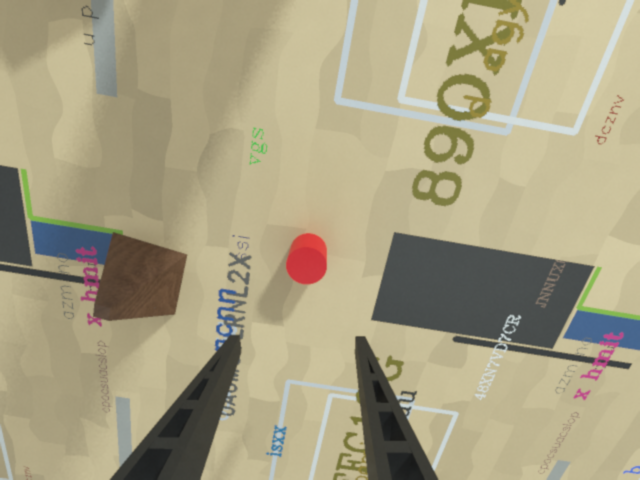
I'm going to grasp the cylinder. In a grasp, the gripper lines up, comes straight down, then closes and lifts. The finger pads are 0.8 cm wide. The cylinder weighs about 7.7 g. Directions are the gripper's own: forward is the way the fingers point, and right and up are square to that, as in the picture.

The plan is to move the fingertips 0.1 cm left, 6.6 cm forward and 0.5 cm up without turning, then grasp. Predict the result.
It's held firmly, and lifts cleanly.

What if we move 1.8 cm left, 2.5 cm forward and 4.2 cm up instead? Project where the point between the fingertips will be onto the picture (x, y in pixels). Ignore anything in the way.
(256, 222)

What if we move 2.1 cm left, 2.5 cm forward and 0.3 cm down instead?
(257, 314)

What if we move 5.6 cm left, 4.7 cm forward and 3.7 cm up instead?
(190, 219)

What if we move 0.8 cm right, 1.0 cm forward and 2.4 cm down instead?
(317, 375)
